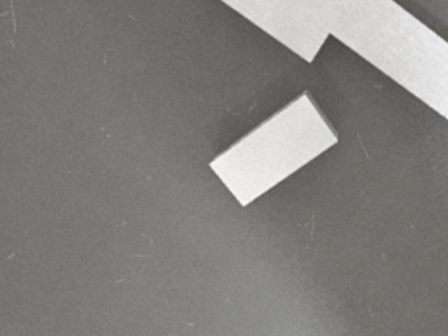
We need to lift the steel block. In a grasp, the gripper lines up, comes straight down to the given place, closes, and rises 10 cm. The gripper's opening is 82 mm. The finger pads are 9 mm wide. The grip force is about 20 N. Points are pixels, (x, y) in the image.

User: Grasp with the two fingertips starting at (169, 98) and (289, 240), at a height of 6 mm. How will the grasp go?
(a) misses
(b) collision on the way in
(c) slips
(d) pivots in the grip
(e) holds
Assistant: e
